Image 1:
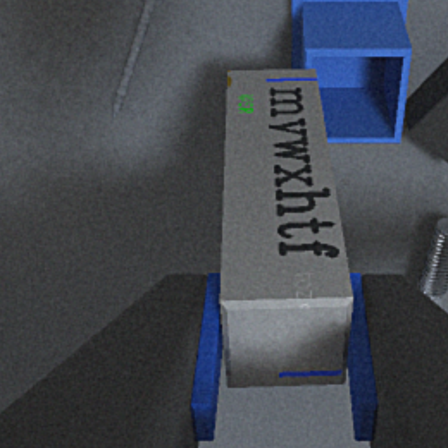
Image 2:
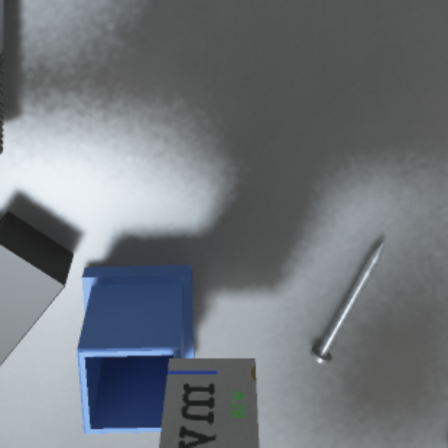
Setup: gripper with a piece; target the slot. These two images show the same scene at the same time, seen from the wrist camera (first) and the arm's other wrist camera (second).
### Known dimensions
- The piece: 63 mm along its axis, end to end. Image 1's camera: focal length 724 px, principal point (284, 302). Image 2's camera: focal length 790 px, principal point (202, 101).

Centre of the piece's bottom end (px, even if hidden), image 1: (272, 107)
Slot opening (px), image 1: (354, 99)
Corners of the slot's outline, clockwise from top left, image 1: (311, 57), (403, 57), (394, 138), (309, 138)
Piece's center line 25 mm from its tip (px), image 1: (276, 182)
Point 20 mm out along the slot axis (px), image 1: (363, 155)
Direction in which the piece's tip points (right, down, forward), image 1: [-0.04, -0.68, 0.73]
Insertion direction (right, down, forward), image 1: [0.00, -0.68, 0.73]
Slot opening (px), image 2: (131, 392)
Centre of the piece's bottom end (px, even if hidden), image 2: (212, 391)
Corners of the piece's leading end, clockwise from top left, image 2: (173, 359), (250, 359), (250, 422), (176, 422)
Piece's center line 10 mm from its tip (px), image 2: (211, 428)
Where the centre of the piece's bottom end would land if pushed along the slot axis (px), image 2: (212, 386)
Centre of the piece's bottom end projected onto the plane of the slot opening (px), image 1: (272, 104)
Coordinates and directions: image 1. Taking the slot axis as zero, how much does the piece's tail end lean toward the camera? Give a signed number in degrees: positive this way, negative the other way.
-0.3
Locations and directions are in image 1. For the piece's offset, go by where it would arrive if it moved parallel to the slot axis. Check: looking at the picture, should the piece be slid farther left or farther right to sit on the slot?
Farther right
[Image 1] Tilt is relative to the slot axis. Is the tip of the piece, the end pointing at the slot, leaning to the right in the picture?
No
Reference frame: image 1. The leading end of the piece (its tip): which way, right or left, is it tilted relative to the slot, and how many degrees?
Left, 2.4°
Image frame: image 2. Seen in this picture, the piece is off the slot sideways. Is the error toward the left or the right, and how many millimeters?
Toward the right, 15.5 mm
